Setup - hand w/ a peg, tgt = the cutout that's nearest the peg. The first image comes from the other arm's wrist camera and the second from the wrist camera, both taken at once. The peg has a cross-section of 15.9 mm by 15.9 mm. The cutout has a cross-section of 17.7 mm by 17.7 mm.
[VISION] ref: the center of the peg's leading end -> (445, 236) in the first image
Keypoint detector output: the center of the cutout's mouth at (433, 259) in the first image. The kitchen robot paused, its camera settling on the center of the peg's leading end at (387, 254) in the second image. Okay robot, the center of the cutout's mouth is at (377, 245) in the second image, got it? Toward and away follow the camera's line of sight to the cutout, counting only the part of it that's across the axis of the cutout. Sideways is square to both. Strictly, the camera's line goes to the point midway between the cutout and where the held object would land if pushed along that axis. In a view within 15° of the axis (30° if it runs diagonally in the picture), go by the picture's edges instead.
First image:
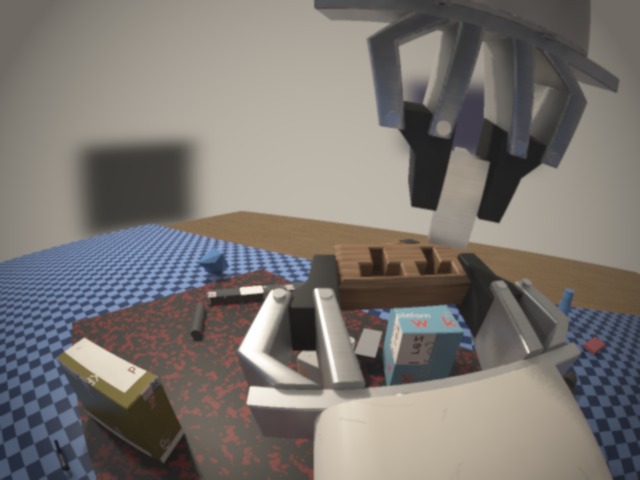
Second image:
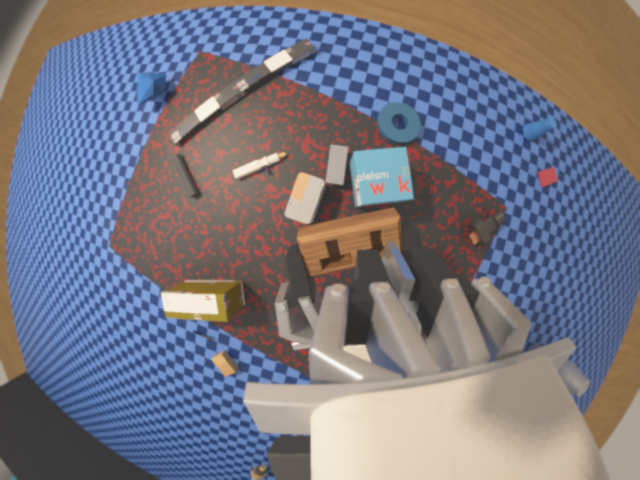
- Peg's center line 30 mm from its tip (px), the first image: (461, 167)
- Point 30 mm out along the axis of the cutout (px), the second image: (390, 276)
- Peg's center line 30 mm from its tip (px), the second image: (401, 287)
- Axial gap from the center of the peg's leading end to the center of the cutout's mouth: 12.2 mm
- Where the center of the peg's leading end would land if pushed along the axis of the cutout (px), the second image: (382, 244)
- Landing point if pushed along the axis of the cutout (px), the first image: (438, 259)
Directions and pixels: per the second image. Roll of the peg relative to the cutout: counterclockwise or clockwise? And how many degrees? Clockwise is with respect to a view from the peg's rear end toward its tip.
Clockwise, 19 deg
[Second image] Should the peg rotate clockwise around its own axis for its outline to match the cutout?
No
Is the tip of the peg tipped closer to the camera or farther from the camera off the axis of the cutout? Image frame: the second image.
Farther
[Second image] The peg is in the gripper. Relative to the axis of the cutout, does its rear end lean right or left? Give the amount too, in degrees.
0 deg
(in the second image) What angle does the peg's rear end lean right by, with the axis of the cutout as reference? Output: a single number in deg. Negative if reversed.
0
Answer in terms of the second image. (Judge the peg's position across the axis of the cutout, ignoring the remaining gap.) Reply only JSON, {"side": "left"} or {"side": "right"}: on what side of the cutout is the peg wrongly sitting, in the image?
{"side": "right"}
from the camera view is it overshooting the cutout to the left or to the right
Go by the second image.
to the right
